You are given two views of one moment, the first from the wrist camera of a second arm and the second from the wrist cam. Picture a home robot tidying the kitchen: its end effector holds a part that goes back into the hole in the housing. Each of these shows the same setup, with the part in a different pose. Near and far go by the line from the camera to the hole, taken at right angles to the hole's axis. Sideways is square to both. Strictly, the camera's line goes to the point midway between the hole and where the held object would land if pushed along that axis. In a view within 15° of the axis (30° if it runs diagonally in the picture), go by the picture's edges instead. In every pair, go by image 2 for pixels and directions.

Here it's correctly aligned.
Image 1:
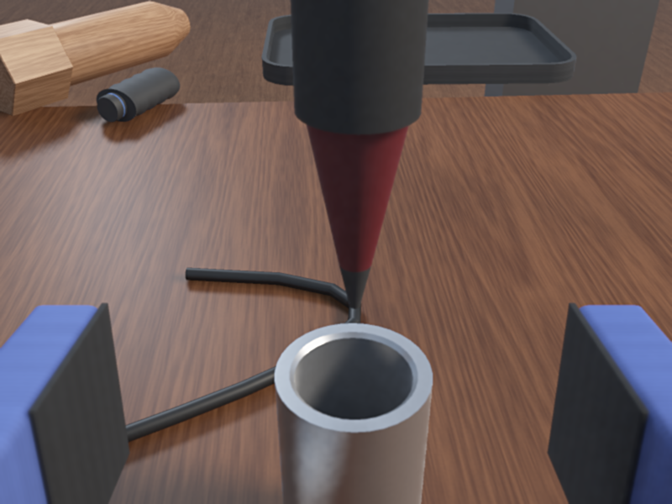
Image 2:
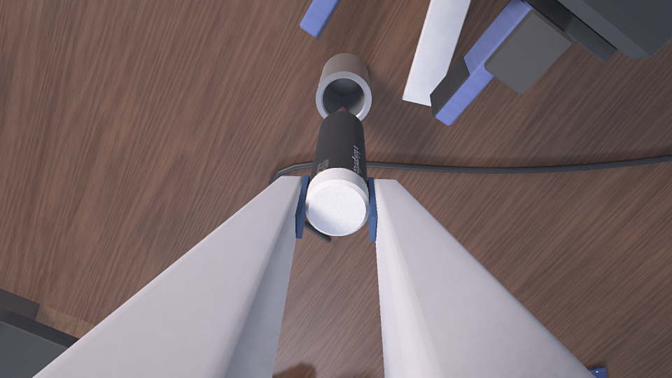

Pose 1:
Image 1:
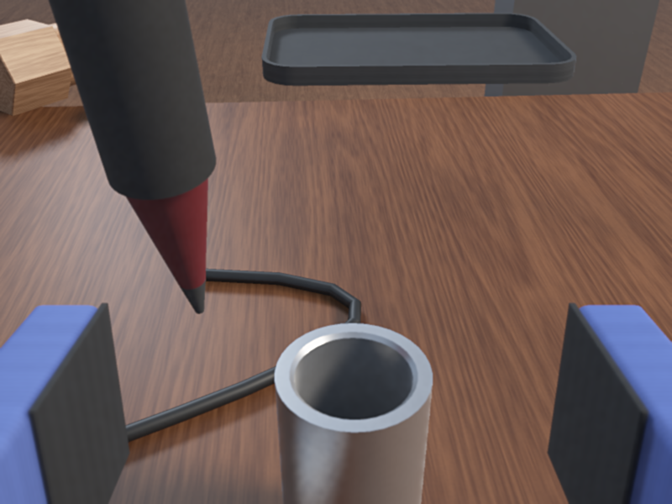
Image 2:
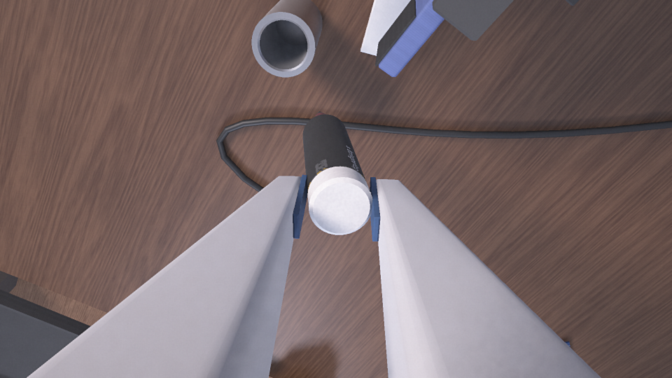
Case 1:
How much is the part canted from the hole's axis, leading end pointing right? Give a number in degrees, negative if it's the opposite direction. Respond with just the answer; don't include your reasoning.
-5

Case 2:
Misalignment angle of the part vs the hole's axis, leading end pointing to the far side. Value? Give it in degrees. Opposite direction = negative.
8
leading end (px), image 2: [319, 113]
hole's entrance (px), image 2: [283, 45]

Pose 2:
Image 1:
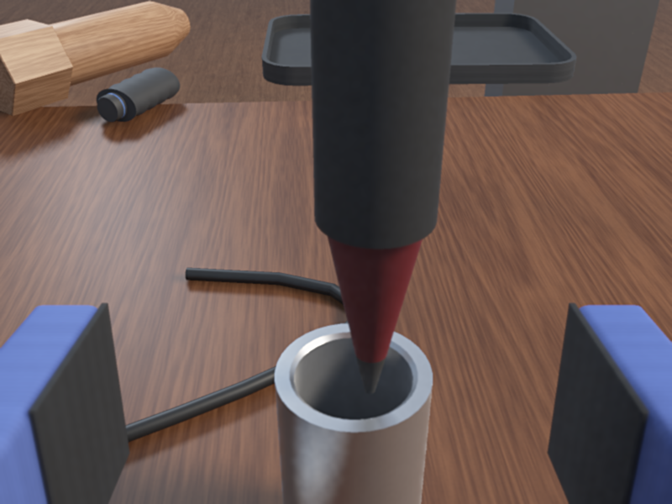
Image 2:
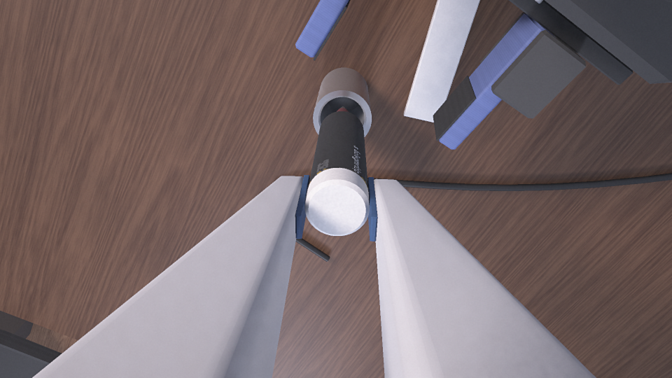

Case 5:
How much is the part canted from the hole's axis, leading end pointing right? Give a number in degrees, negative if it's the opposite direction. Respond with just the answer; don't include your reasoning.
0

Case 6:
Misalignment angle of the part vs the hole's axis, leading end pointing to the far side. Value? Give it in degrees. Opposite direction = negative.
0
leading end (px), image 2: [343, 108]
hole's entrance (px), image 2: [342, 119]
